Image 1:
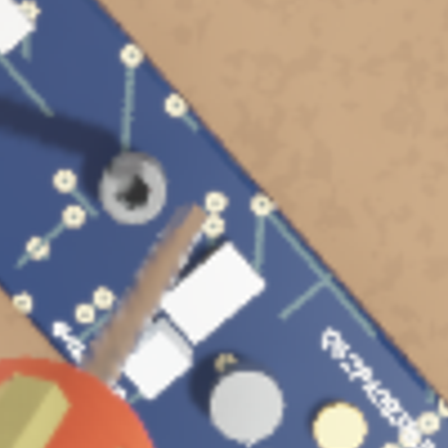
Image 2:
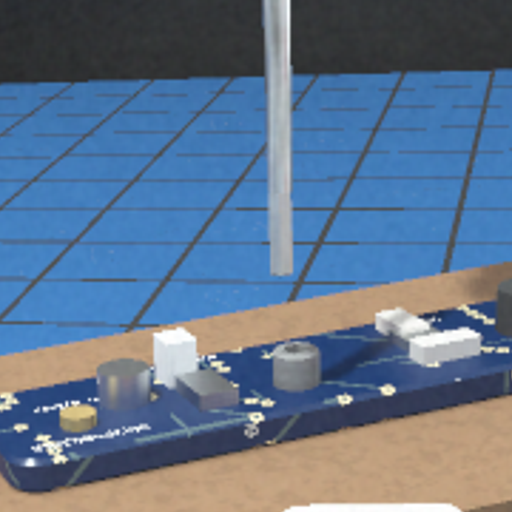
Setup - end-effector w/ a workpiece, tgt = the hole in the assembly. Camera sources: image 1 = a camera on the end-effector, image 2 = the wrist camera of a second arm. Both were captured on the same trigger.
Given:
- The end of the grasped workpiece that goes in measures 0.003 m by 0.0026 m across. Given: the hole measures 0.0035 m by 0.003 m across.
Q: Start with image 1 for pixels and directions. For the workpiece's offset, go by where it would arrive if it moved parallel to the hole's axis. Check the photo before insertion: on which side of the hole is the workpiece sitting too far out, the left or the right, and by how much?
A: The right, 5.4 mm
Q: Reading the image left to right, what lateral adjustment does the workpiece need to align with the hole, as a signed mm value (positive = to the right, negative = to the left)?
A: -5.4 mm
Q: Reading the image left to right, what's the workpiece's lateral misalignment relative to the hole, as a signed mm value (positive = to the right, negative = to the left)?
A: +5.4 mm
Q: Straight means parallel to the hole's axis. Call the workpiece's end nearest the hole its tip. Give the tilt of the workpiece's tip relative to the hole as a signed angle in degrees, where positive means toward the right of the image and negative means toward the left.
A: +6°
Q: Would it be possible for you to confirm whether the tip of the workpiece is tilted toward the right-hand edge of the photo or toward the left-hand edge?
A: It is tilted toward the right-hand edge.
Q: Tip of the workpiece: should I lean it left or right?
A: Left.
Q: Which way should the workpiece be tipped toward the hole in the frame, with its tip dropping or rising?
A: dropping
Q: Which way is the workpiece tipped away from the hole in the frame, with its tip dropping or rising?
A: rising
